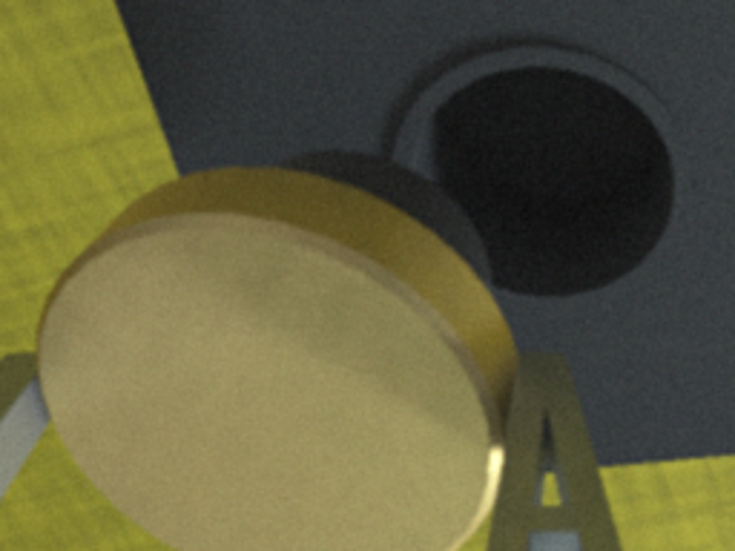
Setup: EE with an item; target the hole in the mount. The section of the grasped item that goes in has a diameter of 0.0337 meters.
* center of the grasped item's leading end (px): (360, 267)
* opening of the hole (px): (543, 188)
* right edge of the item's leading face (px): (486, 309)
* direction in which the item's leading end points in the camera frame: [0.12, -0.52, 0.85]
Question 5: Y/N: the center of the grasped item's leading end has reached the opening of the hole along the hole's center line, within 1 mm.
no
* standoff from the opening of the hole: 19.1 mm
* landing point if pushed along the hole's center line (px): (390, 188)
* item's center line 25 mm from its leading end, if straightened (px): (308, 403)
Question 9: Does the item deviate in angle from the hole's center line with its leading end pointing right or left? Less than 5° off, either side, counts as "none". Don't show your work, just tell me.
right
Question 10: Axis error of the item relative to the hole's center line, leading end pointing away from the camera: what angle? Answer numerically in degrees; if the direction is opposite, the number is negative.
-2
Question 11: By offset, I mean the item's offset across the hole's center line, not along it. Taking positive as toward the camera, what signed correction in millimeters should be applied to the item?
+6.2 mm
